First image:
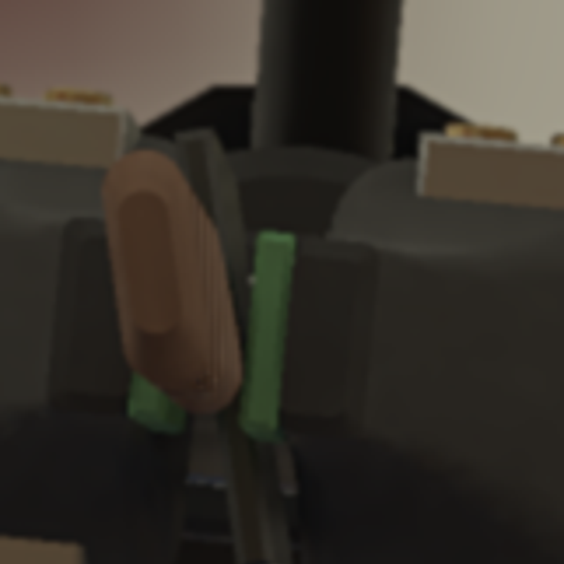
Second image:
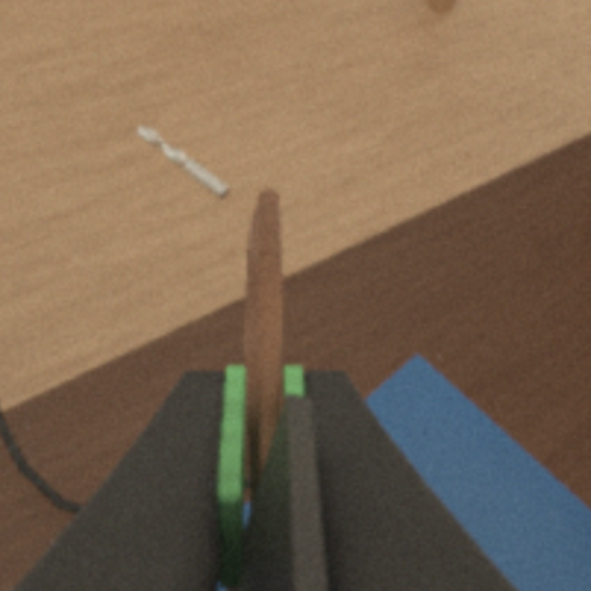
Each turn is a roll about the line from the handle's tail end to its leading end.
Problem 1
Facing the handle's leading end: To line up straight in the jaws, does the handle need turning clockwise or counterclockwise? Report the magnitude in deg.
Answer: Clockwise, 14°
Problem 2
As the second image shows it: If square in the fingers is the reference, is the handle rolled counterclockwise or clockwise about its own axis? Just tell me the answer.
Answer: Clockwise
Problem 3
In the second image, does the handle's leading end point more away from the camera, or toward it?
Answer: Away
